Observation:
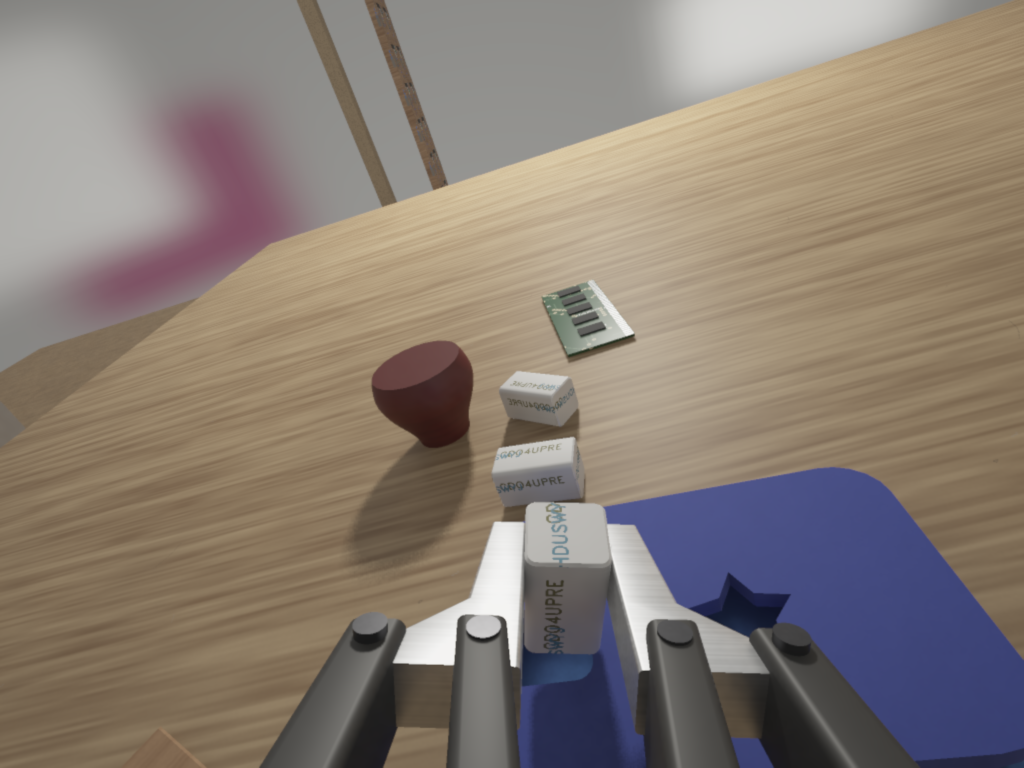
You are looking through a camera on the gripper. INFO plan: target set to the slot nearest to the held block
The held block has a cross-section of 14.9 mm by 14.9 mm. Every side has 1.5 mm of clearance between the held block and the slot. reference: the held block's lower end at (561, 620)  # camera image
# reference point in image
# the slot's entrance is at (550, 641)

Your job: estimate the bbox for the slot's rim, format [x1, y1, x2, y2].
[507, 600, 594, 688]
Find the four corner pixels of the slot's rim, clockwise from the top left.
(512, 611), (588, 600), (594, 677), (507, 688)
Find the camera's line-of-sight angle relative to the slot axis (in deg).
36 degrees
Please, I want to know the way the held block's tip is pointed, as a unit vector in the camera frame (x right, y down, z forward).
[0.00, 0.84, 0.54]
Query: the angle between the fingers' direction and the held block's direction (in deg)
70 degrees
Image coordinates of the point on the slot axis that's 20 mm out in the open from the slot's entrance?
(523, 581)
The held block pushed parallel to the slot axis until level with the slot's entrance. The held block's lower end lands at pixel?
(569, 640)
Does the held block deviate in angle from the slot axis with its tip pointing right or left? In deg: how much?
left, 15 degrees
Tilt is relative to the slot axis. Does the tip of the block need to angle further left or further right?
Further right
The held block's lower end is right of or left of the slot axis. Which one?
right
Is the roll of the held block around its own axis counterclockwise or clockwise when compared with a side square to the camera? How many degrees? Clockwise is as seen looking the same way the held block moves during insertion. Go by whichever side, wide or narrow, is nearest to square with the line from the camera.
counterclockwise, 5 degrees
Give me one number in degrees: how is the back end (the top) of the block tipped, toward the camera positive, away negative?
+7°
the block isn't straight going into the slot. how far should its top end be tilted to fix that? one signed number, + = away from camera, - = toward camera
+7°
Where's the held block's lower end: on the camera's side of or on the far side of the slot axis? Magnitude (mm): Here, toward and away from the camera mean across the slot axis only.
camera's side, 1.7 mm
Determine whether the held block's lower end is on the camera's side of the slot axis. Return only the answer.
yes
